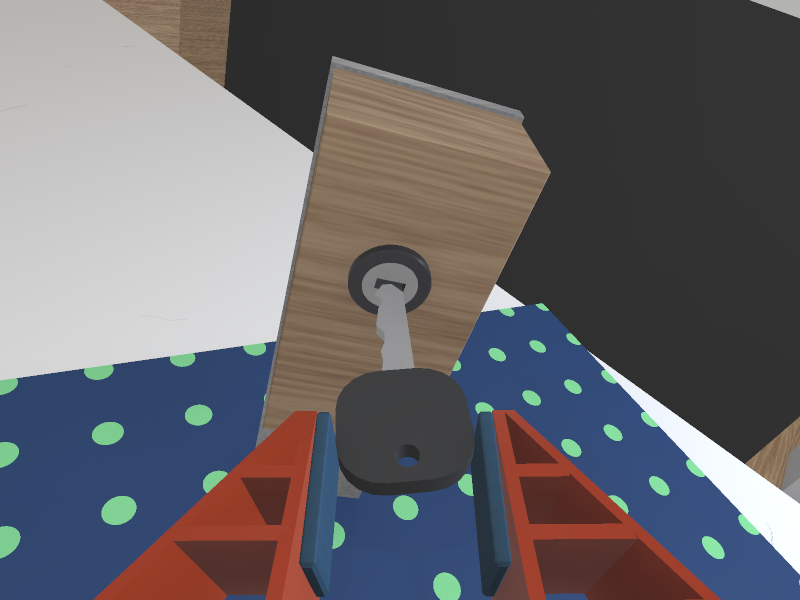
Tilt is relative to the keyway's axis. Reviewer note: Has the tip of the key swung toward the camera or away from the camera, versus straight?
The tip has swung 2° toward the camera.

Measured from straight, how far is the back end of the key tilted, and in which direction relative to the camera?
2°, away from the camera

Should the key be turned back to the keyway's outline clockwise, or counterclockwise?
clockwise

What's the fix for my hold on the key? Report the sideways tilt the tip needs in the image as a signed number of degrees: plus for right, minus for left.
3°

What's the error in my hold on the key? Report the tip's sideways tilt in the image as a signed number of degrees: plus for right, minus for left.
-3°

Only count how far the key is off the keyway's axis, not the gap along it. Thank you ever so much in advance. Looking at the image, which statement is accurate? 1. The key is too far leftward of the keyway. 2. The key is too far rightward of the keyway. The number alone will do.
1

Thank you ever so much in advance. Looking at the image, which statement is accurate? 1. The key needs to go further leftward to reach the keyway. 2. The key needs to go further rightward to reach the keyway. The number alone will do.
2

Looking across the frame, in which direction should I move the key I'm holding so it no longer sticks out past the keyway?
To the right.
